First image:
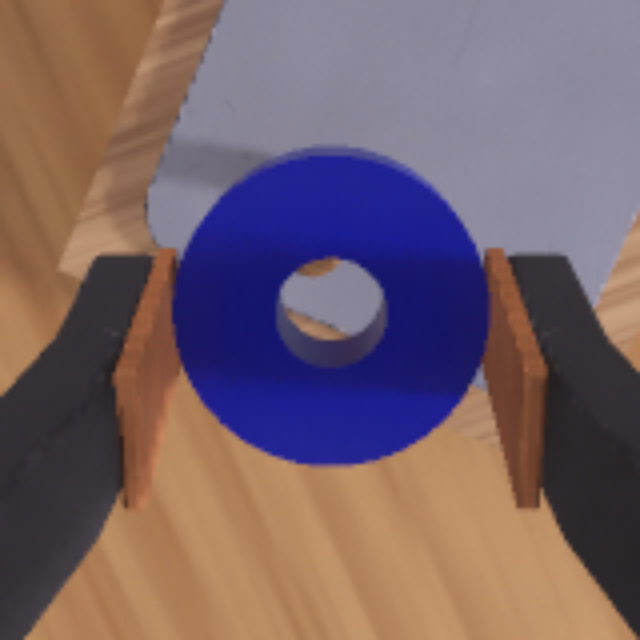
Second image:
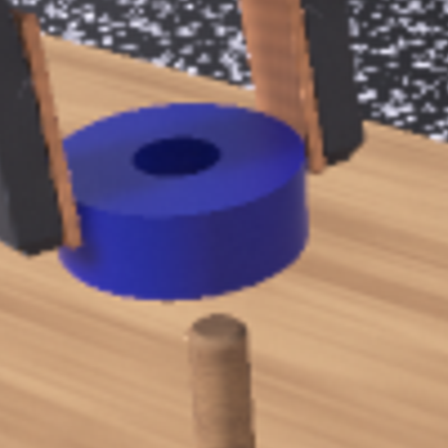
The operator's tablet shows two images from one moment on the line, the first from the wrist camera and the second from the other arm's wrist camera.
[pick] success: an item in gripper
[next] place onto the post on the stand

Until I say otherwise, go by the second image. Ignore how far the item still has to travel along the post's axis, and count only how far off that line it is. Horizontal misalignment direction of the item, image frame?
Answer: left
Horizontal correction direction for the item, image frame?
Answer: right
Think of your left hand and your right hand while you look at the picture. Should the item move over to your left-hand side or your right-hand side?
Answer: It should move over to the right-hand side.
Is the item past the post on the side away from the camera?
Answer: Yes
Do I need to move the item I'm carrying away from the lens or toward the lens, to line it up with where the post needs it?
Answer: I need to move it toward the lens.
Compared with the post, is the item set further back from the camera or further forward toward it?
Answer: Further back
